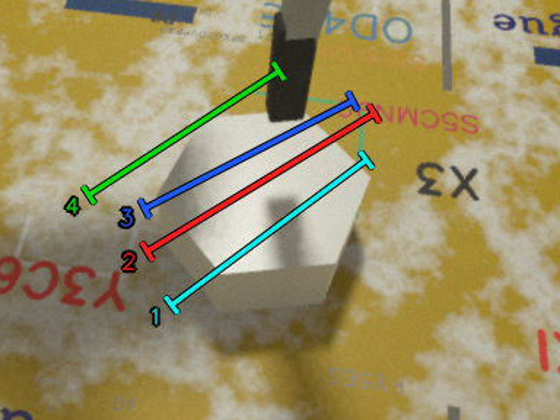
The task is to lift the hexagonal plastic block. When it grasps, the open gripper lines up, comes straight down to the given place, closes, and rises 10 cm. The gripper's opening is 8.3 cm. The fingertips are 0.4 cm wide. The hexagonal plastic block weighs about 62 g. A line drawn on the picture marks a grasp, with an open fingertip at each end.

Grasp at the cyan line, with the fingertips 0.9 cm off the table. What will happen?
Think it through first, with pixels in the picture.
Open fingertips: (171, 305) and (366, 160)
Way in: clear.
The fingers overlap it by 1.7 cm from their tips.
Width at the pads: 5.5 cm
Once gripped, the pads press on it head-on.
Weight: about 62 g
Center of mass: (262, 210), 0.6 cm horizontally from the middle of where it's gripped
The pads can hold that.
Answer: It's held firmly, and lifts cleanly.
